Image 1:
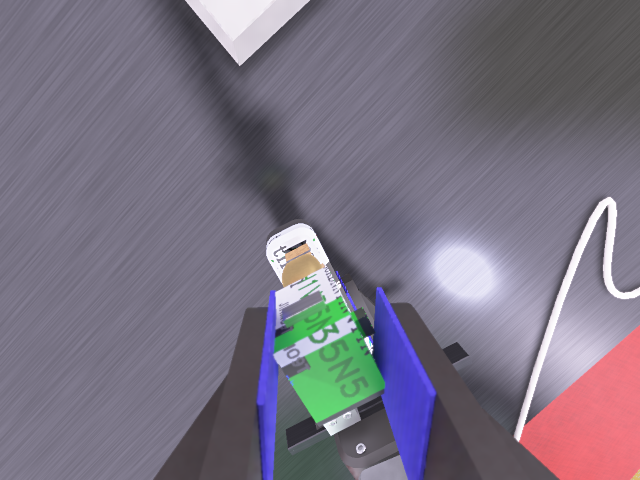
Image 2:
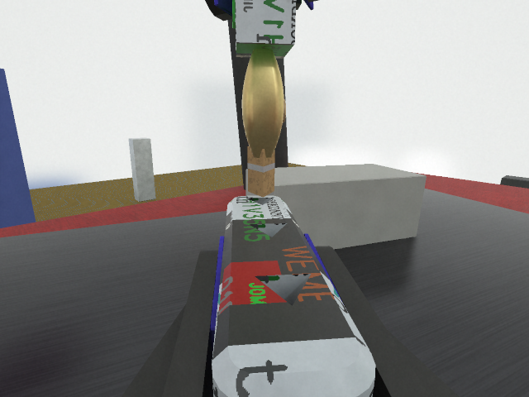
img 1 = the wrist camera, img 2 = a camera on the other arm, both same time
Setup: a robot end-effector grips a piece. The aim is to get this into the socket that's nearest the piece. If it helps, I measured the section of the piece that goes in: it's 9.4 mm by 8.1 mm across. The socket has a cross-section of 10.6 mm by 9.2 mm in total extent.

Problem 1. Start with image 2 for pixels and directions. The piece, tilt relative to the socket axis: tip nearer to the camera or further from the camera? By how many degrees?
0°
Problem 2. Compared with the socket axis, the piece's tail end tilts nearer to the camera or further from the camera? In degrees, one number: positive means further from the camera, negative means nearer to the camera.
0
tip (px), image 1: (299, 254)
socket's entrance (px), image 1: (297, 252)
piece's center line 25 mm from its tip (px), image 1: (306, 280)
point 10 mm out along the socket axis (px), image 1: (300, 261)
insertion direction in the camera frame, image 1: [-0.16, -0.30, 0.94]
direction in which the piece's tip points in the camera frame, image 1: [-0.16, -0.30, 0.94]
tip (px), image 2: (261, 193)
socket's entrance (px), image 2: (261, 200)
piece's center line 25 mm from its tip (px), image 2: (262, 118)
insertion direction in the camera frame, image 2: [-0.01, 0.96, 0.27]
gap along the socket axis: 2 mm
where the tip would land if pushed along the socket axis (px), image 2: (261, 200)
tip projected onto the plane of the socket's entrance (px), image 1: (298, 252)
